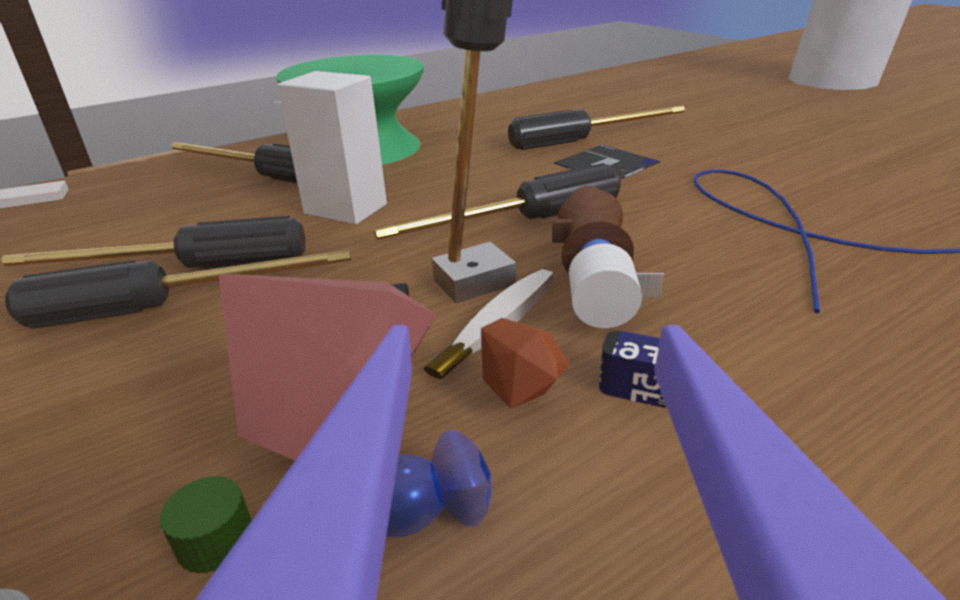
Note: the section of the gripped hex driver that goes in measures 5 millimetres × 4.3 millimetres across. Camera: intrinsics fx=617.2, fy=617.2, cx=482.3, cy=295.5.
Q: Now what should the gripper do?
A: Swing the gripped hex driver's rear end 8° left, pivoting on its tip. Roll it 23° clockwise, as seen from its rear end. Move the gripped hex driver 7 mm right and 20 mm to the far side. Then guide it straight in.
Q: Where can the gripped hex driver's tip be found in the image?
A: x=453, y=260
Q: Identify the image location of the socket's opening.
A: x=472, y=264
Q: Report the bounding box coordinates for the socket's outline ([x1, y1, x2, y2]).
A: [466, 261, 478, 267]
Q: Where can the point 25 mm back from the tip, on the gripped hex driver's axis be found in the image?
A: x=459, y=200
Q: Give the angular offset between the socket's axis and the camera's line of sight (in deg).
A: 61
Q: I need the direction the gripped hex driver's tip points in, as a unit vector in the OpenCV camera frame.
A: [-0.10, 0.85, 0.52]
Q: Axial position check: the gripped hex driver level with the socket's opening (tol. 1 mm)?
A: no
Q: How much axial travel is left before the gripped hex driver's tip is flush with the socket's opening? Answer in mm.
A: 13 mm
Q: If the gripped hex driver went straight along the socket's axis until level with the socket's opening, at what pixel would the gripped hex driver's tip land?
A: x=455, y=289
